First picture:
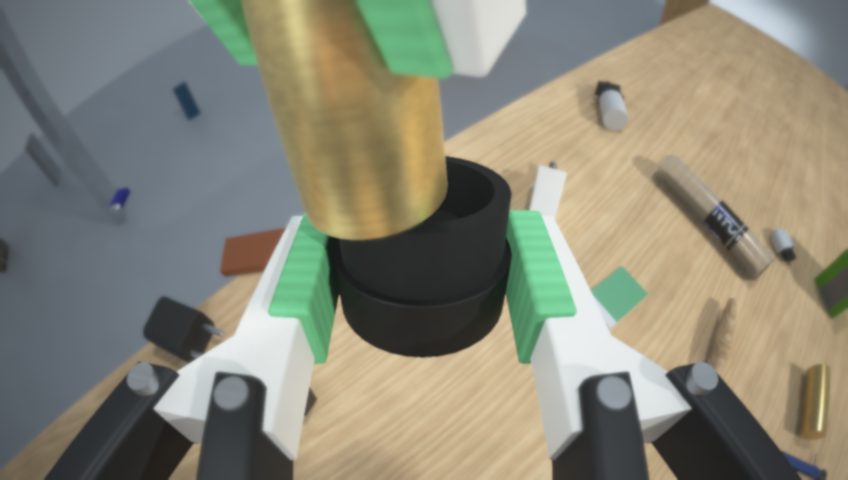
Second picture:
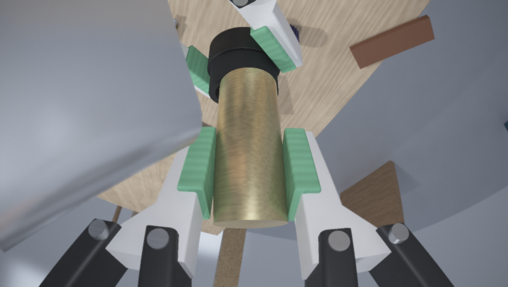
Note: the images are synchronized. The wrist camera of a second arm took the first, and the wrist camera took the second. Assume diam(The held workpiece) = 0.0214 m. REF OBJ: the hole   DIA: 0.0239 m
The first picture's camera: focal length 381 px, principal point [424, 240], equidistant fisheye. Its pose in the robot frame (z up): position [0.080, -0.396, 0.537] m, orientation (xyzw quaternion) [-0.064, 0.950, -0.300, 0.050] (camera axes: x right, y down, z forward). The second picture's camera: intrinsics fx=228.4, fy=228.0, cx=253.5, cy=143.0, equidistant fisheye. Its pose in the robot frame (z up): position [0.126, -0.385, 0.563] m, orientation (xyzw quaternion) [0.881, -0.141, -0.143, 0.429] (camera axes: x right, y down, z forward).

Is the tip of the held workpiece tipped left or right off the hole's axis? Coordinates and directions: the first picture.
right

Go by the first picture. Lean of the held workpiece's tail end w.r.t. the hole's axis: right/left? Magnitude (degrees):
7 degrees left

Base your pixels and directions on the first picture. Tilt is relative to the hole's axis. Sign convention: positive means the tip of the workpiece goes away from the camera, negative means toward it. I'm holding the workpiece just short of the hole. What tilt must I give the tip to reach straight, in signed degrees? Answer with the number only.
-8

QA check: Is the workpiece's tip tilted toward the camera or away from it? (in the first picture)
The tip is tilted 8° away from the camera.

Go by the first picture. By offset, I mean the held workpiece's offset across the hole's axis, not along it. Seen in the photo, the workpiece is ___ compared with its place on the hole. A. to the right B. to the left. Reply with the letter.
B

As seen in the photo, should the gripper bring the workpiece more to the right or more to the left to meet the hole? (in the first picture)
It should bring it more to the right.

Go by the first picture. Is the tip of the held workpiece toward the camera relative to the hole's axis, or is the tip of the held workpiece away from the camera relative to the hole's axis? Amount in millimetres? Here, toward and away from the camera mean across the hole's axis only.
6.5 mm toward

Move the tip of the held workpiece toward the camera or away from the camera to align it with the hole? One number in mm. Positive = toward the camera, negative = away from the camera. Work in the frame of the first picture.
-6.5
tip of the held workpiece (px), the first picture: [374, 190]
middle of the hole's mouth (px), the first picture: [422, 185]
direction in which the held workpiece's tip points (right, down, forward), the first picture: [0.10, 0.74, 0.66]
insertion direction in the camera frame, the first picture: [0.00, 0.83, 0.55]
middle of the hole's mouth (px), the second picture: [243, 94]
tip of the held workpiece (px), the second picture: [248, 87]
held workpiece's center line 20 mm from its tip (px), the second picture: [248, 133]
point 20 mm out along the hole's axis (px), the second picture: [243, 139]
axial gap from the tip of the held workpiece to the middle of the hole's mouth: 2.5 mm
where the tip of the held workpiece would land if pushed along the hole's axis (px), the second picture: [248, 82]
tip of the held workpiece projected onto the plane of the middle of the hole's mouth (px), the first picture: [375, 205]
